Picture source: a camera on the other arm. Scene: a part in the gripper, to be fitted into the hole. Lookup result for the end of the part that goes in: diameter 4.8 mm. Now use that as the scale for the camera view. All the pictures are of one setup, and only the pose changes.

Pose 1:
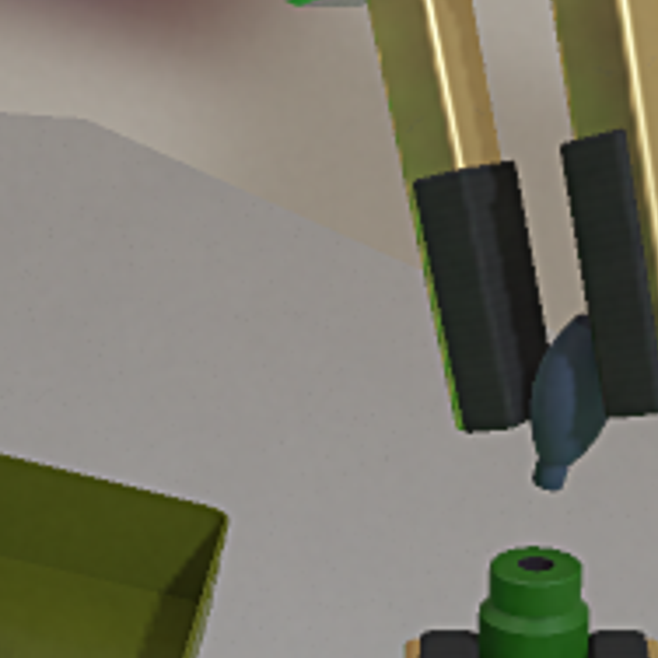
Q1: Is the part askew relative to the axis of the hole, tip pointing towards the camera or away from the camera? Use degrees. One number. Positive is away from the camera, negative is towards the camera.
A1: 8
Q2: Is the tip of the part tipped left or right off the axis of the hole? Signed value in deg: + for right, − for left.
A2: -13
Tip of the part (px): [547, 483]

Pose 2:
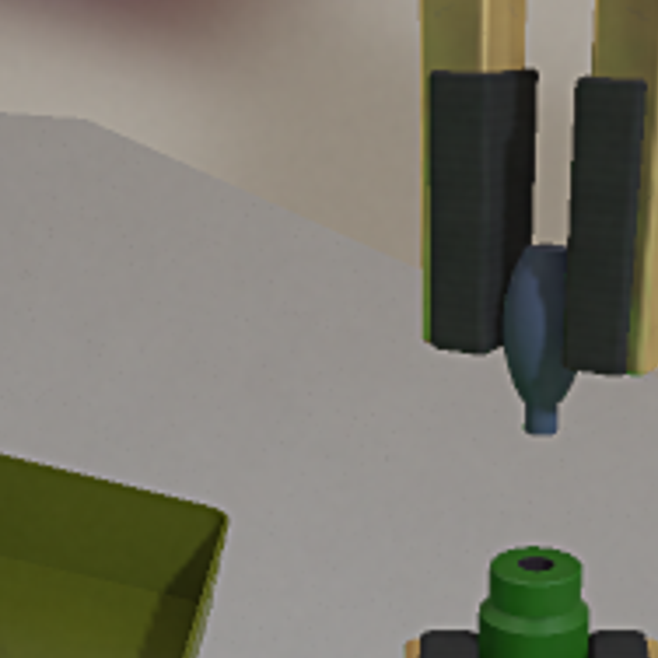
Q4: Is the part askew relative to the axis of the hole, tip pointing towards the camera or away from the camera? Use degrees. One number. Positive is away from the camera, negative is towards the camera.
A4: 0
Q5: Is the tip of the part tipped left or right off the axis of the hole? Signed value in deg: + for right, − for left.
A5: 0
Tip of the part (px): [540, 431]
